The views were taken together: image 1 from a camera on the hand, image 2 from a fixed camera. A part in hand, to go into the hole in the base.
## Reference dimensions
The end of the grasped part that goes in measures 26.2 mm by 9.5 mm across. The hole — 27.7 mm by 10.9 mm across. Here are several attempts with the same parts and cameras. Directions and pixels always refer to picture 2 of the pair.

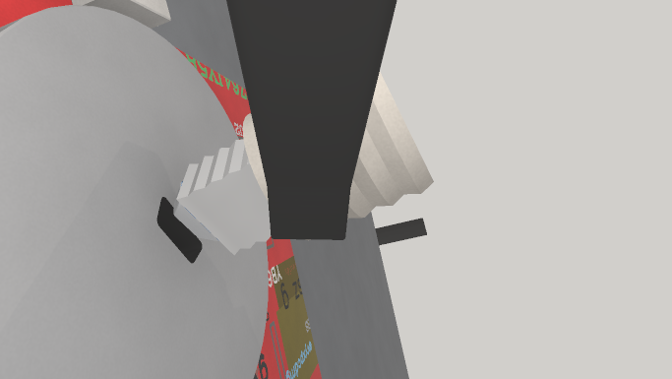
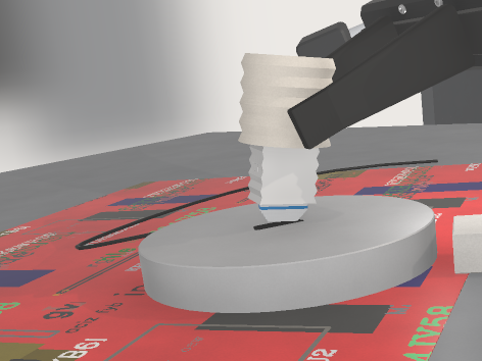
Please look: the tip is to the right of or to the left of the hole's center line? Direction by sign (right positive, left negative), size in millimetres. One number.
2.1

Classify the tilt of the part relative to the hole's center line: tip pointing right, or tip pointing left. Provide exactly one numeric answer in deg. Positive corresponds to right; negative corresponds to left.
-10

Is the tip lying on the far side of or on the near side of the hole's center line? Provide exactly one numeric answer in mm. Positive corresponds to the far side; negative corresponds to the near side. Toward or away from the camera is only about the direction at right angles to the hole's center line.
-3.7
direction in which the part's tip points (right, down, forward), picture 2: [-0.06, 0.97, 0.24]

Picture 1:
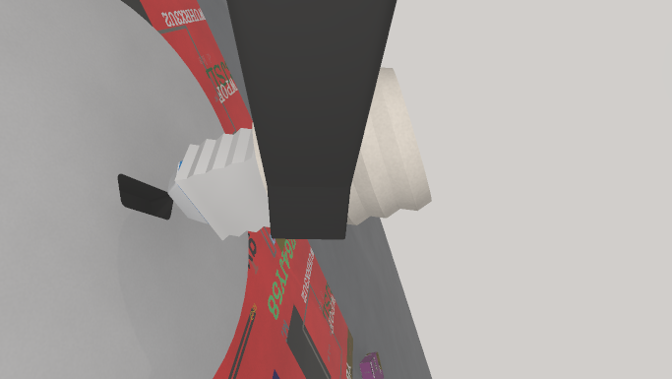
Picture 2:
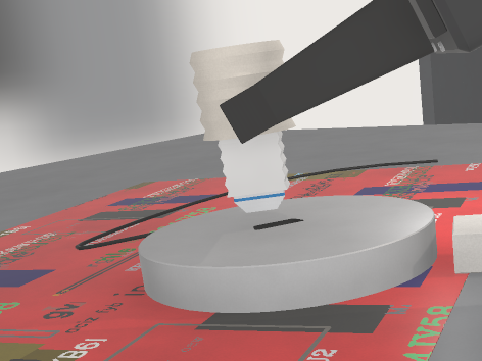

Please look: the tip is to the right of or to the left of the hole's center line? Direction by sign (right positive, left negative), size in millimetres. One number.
-6.6

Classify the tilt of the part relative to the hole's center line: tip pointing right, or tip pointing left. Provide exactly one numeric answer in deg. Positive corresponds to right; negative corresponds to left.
2

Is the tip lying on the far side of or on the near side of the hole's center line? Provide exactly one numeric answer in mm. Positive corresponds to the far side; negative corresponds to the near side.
-1.1

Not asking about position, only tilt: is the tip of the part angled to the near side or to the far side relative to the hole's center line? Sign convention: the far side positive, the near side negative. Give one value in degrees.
0
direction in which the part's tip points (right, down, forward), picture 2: [0.14, 0.96, 0.24]

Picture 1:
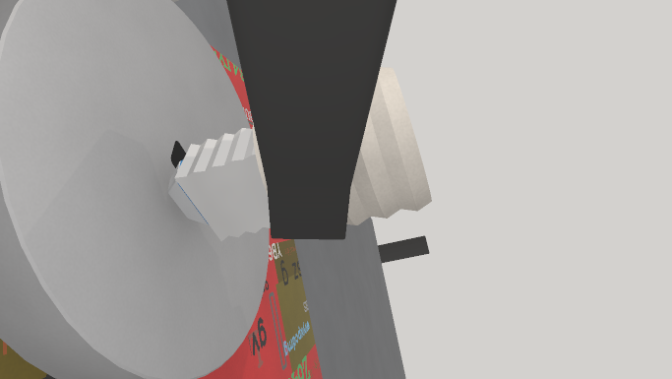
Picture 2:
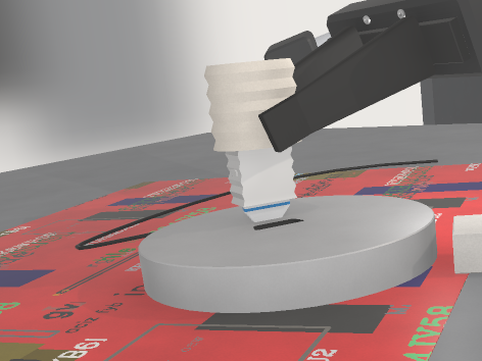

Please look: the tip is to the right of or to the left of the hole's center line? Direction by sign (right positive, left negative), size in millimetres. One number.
-5.4

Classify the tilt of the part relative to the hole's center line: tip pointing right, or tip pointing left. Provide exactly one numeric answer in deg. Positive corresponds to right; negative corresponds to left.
-1

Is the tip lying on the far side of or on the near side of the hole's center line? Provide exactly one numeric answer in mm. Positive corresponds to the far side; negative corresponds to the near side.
12.9

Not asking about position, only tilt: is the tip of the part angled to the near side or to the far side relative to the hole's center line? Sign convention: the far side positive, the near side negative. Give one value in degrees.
0
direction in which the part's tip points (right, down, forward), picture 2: [0.09, 0.97, 0.23]

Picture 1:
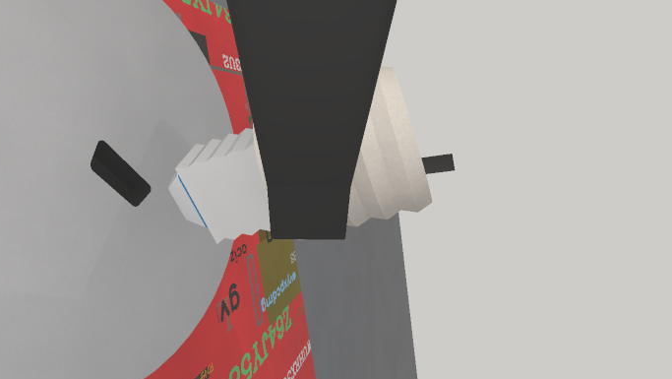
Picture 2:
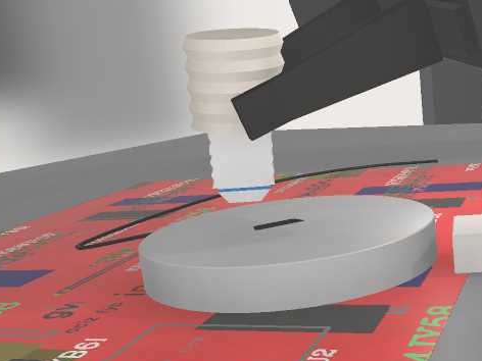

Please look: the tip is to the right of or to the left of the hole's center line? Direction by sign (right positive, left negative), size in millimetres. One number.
-14.7

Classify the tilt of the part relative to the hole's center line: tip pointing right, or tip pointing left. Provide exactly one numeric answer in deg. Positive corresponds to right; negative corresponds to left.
-3

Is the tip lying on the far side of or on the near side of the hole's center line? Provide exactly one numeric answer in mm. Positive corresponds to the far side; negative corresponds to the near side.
-3.9

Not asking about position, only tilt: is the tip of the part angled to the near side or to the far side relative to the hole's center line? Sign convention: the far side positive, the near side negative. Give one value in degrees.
9
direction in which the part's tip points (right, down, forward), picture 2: [0.03, 0.92, 0.39]

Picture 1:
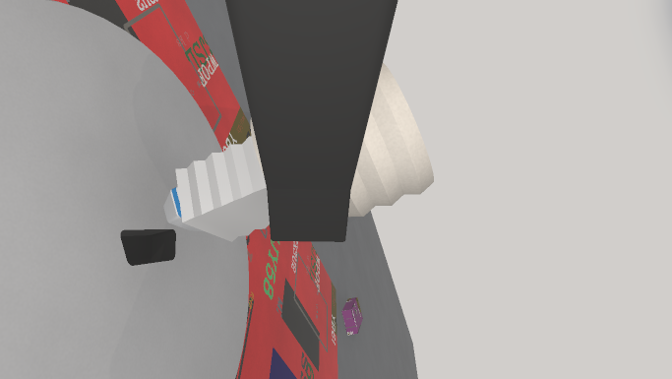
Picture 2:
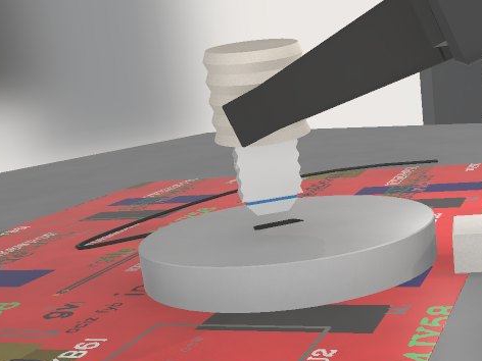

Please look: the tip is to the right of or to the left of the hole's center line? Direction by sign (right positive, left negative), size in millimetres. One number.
-1.6

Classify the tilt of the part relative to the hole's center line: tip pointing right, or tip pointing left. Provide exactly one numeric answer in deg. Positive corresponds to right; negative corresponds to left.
0

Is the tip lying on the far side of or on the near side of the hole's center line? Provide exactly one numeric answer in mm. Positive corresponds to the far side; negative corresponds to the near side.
-8.1

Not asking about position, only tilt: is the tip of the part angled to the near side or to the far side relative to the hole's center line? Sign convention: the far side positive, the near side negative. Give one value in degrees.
8
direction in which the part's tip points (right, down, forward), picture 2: [0.09, 0.92, 0.38]

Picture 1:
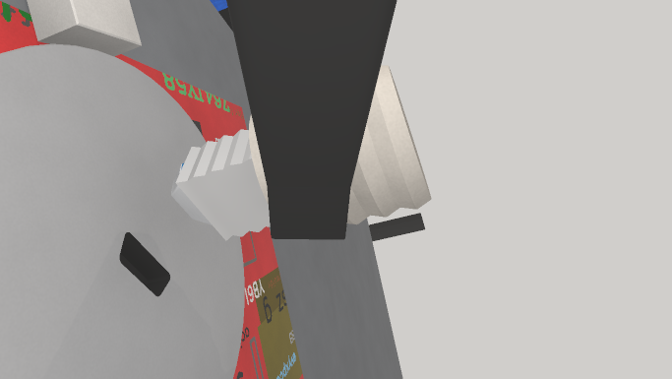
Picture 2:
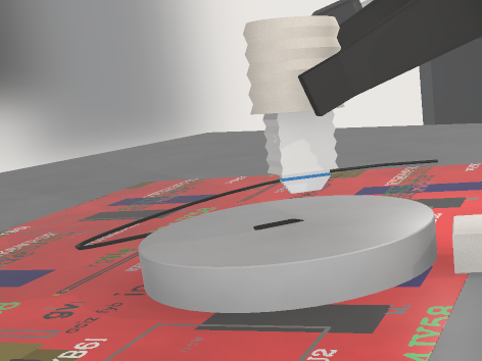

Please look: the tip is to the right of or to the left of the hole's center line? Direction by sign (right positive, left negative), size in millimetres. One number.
15.8

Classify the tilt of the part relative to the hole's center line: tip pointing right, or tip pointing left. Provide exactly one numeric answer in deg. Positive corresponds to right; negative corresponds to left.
-2

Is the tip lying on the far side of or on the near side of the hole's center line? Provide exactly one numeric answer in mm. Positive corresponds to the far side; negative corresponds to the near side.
-11.1

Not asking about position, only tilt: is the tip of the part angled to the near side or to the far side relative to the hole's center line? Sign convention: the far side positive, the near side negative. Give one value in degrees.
-2
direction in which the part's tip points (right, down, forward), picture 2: [0.08, 0.98, 0.20]
